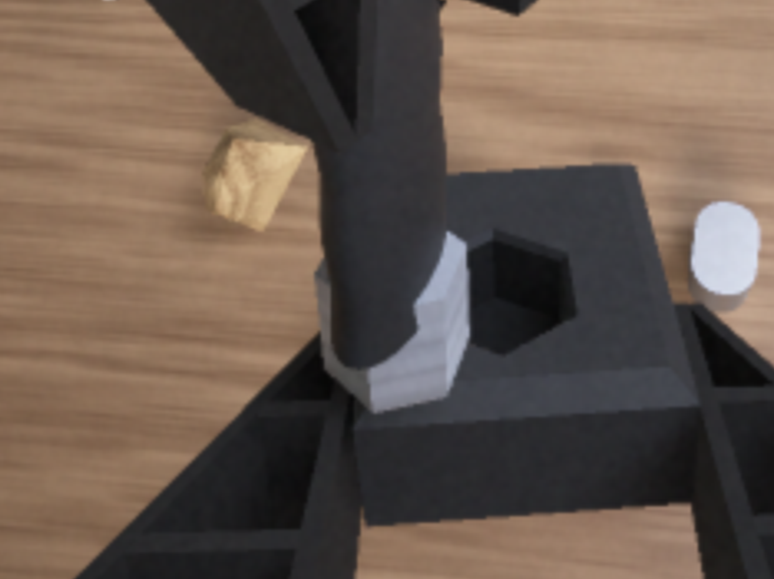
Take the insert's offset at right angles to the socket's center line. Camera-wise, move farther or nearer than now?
Farther
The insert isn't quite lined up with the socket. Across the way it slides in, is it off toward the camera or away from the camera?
toward
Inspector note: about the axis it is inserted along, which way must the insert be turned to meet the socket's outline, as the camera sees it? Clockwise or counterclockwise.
counterclockwise
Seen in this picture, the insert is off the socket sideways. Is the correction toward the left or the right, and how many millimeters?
Toward the right, 10.0 mm
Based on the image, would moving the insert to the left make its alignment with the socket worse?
Yes
